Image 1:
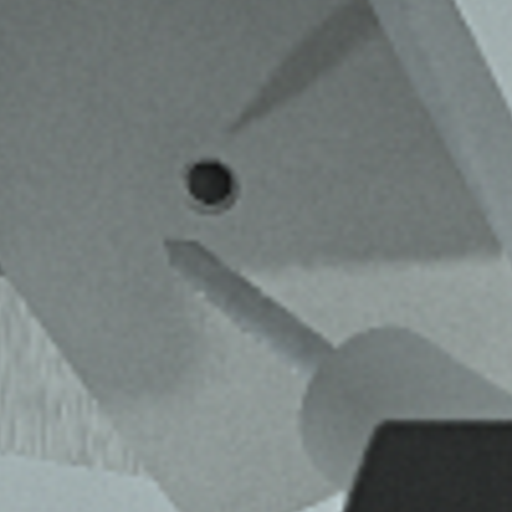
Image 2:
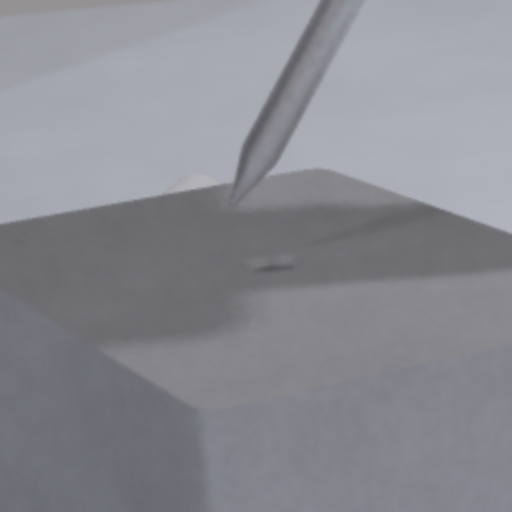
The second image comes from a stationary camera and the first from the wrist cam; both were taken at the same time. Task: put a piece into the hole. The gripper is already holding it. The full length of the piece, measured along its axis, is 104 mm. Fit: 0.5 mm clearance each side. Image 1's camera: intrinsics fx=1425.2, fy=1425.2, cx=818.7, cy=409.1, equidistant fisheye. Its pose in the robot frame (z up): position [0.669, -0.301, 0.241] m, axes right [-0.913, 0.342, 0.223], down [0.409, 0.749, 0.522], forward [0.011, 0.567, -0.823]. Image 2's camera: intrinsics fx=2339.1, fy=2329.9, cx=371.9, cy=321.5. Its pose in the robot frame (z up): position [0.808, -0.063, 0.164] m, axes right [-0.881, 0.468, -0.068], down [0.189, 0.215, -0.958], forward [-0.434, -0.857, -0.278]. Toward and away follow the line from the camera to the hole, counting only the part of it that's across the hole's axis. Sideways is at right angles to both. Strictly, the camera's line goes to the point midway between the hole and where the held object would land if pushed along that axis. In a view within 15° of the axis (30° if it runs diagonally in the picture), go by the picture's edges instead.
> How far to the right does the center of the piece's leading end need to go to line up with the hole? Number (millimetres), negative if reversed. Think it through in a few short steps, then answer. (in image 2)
Tip at (231, 206), hole at (274, 263)
Gap along the axis ≈ 6.6 mm
Pushed straight in, it lands at (237, 273)
Its miss has a component of 37.8 px to the left
Scale that way ≈ 10.37 px/mm
Offset = 37.8 / 10.37 = 3.6 mm
Answer: 3.6
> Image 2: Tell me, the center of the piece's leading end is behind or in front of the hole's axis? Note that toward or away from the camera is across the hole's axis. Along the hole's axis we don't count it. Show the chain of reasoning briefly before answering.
Image 2: tip at (231, 206), hole at (274, 263)
Image 1: tip at (165, 241), hole at (208, 185)
Let g be the gap along the axis, d the offset away from image 2's camera, and s the offset to the right in image 2
s ≈ -3.6 mm
In image 2 it looks 5.7 mm out along the axis: 0.97 g + 0.25 d = 5.7
In image 1 it looks 6.5 mm out along the axis: 0.41 g - 0.8 d - 0.43 s = 6.5
Solving: g = 6.6 mm, d = -2.8 mm
Answer: In front
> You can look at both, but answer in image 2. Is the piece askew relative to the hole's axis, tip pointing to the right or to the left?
Left
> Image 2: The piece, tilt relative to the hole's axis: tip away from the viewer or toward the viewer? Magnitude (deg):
Toward, 2°
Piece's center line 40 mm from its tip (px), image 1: (363, 397)
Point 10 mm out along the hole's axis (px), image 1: (192, 226)
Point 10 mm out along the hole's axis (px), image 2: (266, 162)
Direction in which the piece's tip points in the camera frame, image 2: [-0.48, 0.86, 0.19]
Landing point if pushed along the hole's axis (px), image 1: (177, 213)
